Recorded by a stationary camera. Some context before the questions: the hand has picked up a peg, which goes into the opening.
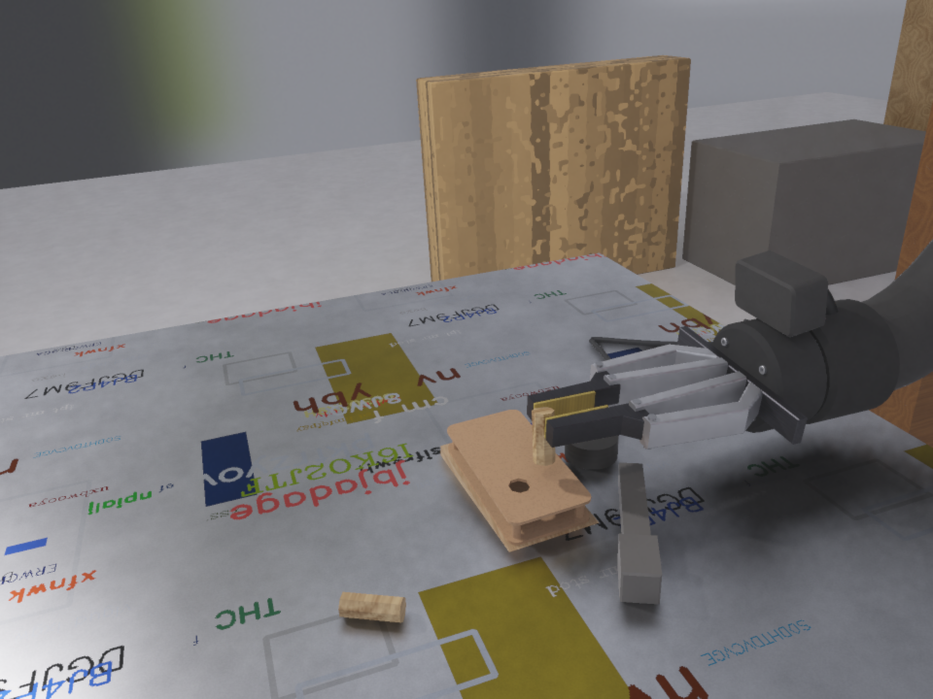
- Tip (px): [544, 461]
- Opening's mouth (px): [519, 485]
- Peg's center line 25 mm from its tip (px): [543, 418]
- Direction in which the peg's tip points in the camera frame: [0.05, 0.96, 0.27]
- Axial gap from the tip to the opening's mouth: 11.8 mm
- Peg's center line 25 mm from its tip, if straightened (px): [545, 423]
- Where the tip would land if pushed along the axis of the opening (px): [543, 478]
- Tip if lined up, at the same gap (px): [519, 468]

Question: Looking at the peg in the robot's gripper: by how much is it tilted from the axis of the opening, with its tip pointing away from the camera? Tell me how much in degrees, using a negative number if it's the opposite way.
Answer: -14

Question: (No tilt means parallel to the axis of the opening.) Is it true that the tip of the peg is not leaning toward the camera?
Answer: No

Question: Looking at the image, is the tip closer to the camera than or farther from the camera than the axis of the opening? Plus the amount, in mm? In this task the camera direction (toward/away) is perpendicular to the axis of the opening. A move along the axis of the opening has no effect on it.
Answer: Farther, 7.1 mm

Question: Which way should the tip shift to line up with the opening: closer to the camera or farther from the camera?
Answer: Closer

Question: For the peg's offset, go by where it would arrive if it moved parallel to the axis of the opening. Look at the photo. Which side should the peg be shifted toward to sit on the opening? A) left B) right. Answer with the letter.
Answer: A

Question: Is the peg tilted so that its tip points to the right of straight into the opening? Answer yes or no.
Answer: yes

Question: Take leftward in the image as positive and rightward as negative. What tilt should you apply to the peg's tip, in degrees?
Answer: 3°
